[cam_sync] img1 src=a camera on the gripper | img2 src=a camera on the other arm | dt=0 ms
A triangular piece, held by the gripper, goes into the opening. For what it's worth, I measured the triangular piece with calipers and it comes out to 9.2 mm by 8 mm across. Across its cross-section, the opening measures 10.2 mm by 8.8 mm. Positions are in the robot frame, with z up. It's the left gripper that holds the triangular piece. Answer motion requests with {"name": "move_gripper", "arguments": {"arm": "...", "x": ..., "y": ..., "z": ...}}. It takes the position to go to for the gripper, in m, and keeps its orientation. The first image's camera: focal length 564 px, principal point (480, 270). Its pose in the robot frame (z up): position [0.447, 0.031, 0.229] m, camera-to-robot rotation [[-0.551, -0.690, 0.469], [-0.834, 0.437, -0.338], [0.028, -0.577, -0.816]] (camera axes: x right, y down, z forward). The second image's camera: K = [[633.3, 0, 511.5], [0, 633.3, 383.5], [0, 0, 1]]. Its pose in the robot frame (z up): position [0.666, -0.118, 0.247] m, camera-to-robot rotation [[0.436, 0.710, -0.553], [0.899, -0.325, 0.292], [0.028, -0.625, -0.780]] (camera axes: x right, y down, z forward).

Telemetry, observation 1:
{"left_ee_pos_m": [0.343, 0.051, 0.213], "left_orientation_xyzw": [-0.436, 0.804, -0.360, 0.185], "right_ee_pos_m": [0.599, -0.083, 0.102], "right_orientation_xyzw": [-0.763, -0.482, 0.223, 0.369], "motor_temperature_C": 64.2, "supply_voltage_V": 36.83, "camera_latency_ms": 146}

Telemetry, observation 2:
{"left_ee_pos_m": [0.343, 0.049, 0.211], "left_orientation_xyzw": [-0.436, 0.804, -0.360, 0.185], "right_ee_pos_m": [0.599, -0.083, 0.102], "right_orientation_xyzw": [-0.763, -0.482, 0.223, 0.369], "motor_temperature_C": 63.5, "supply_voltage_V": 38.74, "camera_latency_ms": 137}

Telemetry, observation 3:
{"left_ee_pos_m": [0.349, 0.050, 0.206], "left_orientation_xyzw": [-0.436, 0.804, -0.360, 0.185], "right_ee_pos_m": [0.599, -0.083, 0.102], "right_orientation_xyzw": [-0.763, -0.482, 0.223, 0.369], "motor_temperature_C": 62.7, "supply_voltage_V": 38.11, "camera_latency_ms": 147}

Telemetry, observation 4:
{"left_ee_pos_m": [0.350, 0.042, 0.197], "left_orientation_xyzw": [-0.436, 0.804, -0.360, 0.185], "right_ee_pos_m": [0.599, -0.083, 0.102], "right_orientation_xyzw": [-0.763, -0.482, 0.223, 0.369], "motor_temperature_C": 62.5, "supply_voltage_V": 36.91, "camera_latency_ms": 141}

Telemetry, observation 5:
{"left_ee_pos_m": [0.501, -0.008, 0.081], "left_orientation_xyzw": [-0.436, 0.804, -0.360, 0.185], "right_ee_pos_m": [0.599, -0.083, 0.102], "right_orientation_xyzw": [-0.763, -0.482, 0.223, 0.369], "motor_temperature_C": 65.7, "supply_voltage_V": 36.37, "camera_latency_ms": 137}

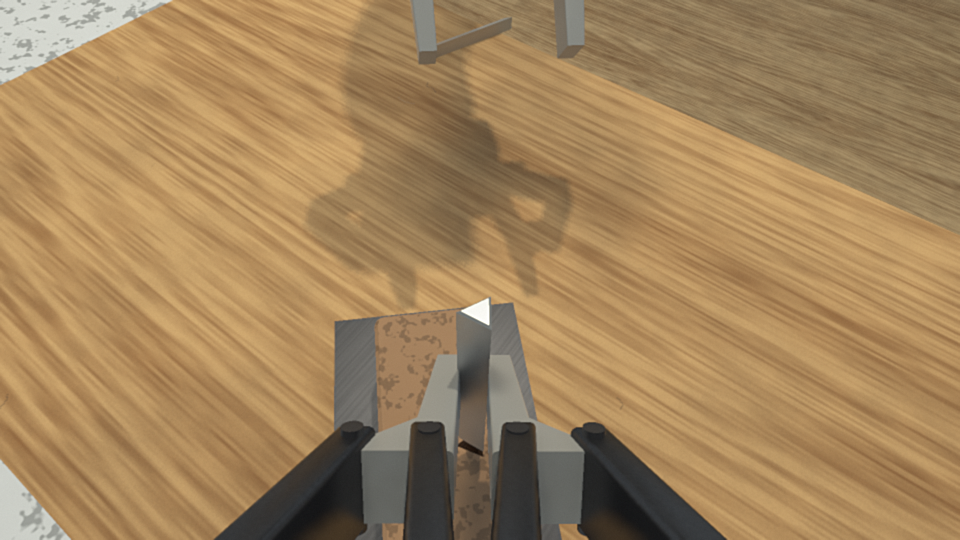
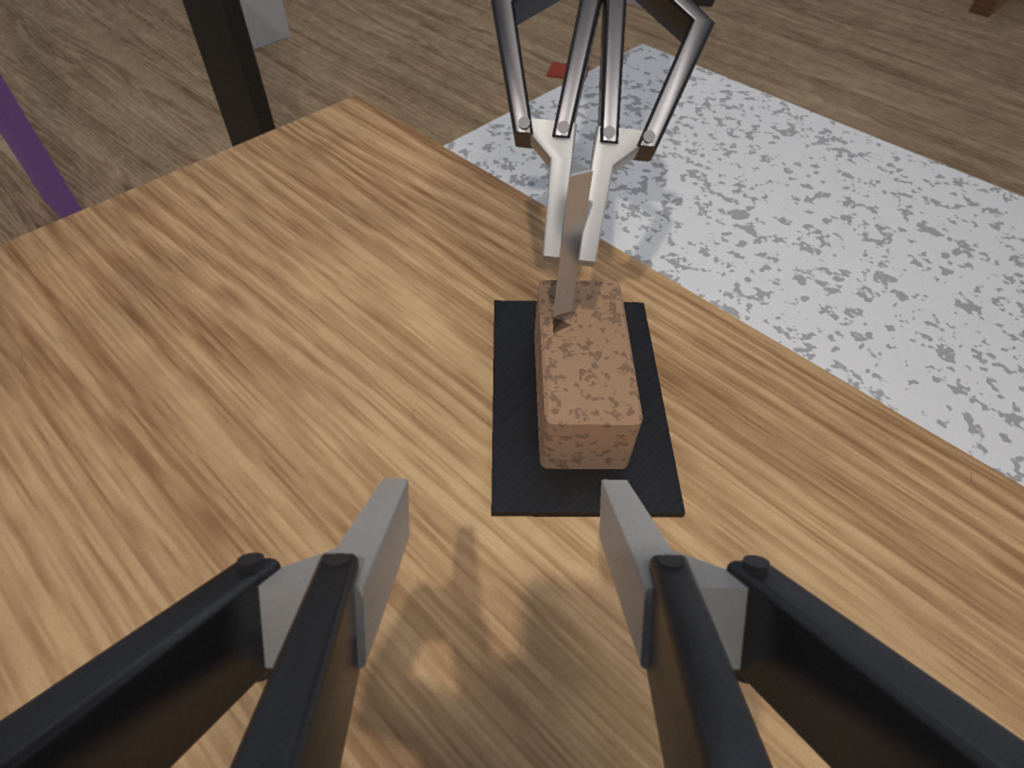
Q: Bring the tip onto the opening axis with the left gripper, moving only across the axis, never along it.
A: {"name": "move_gripper", "arguments": {"arm": "left", "x": 0.502, "y": -0.008, "z": 0.081}}
